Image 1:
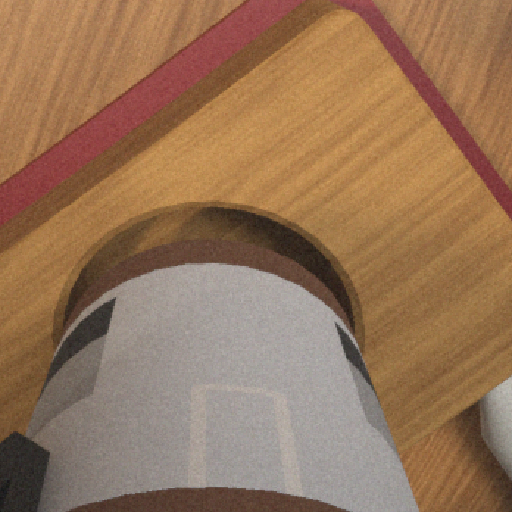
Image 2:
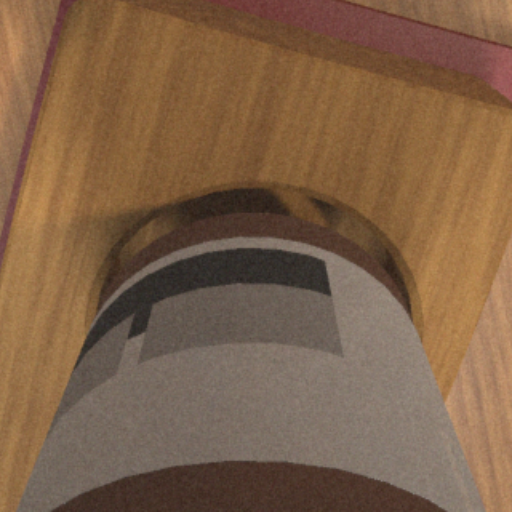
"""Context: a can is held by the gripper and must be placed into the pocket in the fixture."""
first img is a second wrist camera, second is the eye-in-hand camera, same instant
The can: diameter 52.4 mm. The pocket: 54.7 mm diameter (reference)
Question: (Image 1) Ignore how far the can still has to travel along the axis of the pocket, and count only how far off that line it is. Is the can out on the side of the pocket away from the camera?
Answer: Yes
